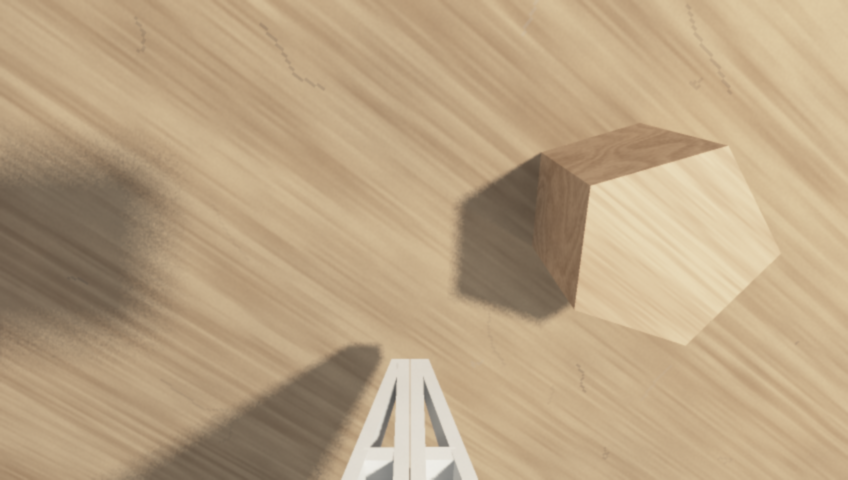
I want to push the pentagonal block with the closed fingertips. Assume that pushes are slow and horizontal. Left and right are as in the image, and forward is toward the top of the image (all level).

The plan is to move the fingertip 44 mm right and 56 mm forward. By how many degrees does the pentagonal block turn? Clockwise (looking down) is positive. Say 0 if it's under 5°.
25

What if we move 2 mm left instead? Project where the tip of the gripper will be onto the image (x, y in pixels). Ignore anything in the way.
(402, 366)

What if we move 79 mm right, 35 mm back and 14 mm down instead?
(673, 438)

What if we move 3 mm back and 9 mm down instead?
(410, 357)
